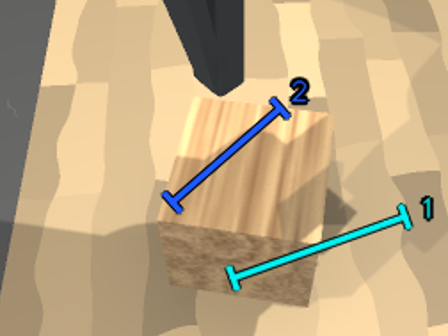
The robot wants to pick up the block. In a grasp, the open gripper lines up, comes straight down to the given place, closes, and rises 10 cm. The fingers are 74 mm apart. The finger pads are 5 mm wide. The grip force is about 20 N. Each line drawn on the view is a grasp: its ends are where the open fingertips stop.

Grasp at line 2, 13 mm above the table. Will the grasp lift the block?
No.
